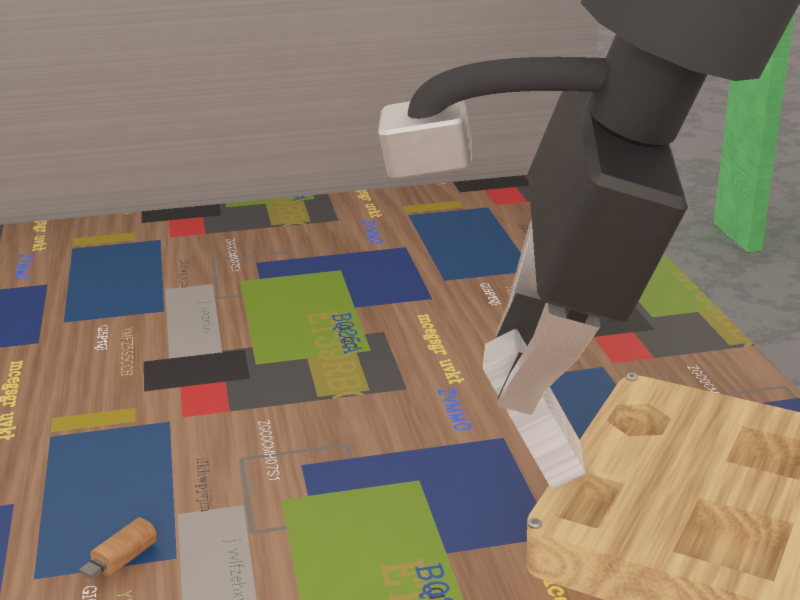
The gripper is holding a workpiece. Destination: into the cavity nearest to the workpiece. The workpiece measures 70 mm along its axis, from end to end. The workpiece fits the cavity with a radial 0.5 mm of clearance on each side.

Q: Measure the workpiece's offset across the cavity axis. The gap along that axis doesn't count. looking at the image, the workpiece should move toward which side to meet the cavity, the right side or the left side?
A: the right side

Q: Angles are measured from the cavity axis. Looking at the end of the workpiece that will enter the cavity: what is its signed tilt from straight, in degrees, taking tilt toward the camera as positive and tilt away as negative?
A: 10°

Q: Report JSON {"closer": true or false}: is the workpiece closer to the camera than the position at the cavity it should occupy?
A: {"closer": false}

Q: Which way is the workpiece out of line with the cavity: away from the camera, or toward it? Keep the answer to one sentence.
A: It is out of line away from the camera.

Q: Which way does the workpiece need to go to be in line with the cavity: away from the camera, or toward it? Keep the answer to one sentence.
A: It needs to go toward the camera.

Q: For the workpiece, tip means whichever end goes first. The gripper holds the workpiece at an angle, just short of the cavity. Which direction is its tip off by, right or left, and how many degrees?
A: Right, 31 degrees

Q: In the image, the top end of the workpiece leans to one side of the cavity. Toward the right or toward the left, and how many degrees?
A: Toward the left, 31°

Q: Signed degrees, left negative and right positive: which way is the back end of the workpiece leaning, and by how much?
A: -31°

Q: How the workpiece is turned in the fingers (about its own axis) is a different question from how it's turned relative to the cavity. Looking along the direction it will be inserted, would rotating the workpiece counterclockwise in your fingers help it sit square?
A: No

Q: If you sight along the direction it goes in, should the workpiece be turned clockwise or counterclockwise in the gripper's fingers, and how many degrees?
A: Clockwise, 9 degrees

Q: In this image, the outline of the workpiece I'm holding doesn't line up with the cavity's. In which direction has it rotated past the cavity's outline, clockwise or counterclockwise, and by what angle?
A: Counterclockwise, 26°.

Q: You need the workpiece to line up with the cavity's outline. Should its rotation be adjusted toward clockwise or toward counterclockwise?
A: It should be adjusted toward clockwise.
